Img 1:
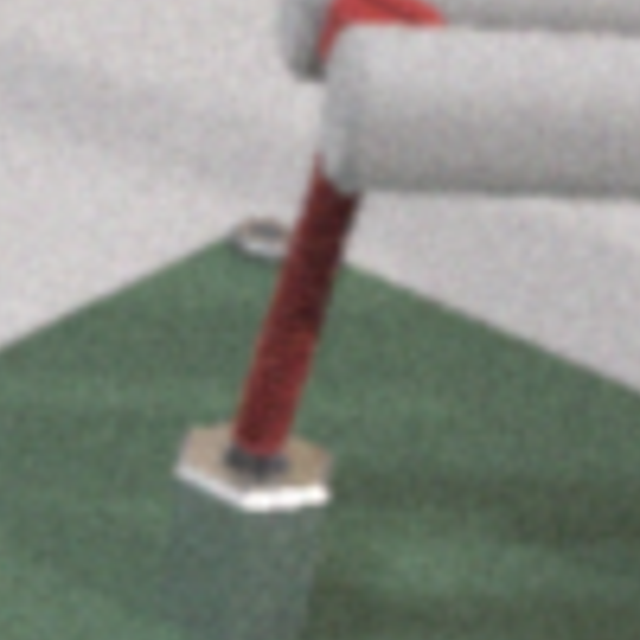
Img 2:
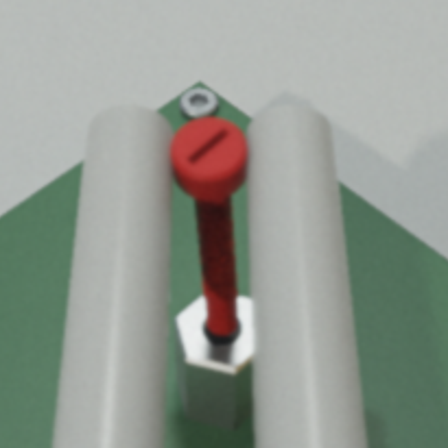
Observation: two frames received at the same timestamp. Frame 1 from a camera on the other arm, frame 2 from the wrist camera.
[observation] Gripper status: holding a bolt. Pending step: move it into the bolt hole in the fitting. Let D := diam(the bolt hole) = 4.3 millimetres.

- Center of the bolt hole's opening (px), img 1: (255, 459)
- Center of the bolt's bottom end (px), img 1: (257, 440)
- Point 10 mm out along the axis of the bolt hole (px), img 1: (275, 331)
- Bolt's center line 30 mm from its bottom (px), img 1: (377, 53)
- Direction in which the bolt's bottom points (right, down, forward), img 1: [-0.19, 0.83, 0.52]
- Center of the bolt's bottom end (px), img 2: (222, 320)
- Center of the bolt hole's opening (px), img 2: (222, 328)
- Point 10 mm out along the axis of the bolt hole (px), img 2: (222, 273)
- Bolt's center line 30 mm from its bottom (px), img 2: (210, 165)
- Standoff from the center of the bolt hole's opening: 1 mm
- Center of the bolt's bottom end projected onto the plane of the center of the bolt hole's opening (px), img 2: (222, 327)
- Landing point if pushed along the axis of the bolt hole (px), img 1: (254, 459)
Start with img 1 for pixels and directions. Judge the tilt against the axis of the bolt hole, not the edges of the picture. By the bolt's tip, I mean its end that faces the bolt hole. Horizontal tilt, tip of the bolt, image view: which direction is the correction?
Right
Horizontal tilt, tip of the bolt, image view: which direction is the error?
Left
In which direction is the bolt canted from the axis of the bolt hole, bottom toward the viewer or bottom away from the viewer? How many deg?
Away, 1°
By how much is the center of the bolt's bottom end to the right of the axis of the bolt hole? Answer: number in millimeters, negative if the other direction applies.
0
